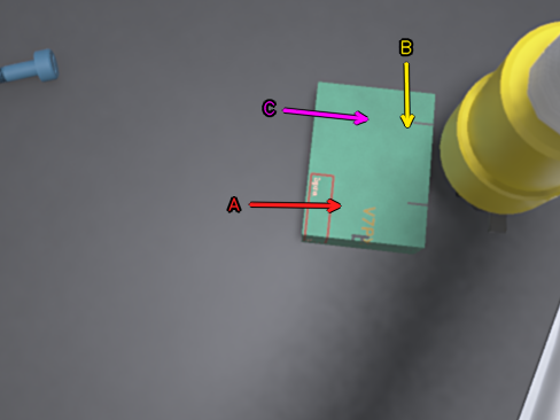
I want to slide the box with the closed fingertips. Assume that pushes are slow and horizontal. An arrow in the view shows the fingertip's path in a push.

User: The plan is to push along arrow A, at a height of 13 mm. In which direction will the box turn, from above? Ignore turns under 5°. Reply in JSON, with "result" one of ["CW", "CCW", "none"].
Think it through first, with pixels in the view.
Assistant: The push goes from (251, 204) to (338, 205).
In the view, it goes mostly right.
The center of mass is at (366, 169).
The push's line passes below the center of mass.
Pushing right, below the center of mass, turns it counterclockwise.
Answer: {"result": "CCW"}
